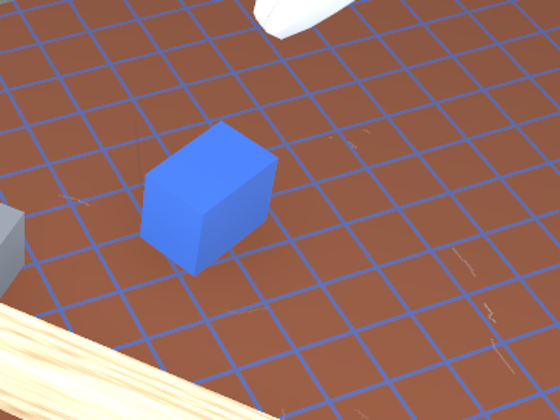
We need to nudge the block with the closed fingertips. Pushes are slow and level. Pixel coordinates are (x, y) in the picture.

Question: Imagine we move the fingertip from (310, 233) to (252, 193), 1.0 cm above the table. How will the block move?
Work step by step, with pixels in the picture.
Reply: In the picture, it goes mostly left.
The center of mass is at (207, 198). Projected to the push's height, it's at (205, 211).
The push's line passes above the center of mass.
Pushing left, above the center of mass, turns it counterclockwise.
Answer: It slides, and turns counterclockwise by about 20° (seen from above).
